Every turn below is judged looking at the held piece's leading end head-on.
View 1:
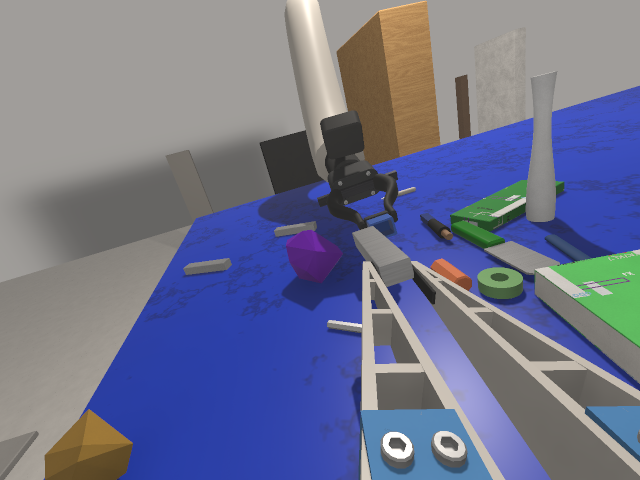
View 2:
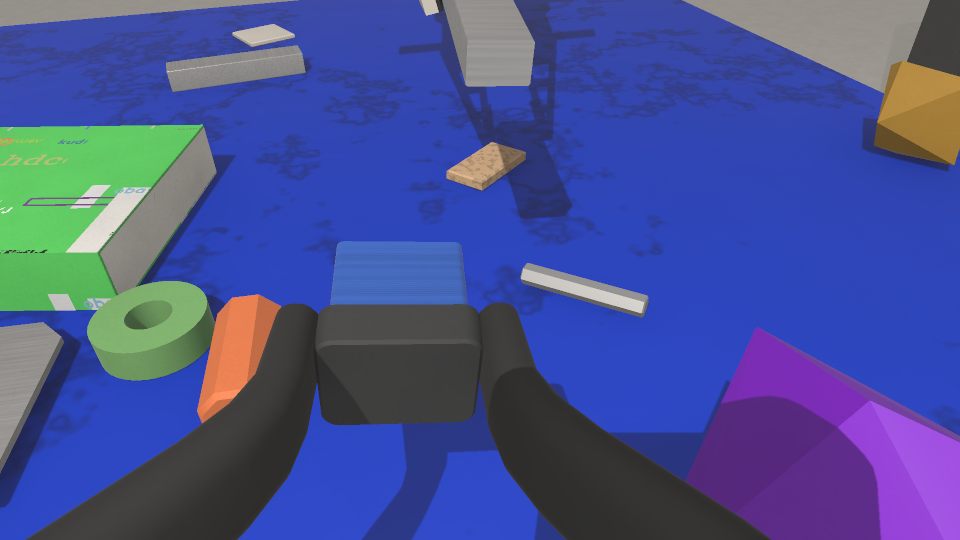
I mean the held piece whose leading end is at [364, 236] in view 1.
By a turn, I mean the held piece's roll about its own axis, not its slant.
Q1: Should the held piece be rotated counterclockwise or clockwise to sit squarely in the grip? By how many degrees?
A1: 17 deg counterclockwise
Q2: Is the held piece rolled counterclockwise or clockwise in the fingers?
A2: Clockwise
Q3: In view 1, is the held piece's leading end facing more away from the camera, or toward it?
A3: Away
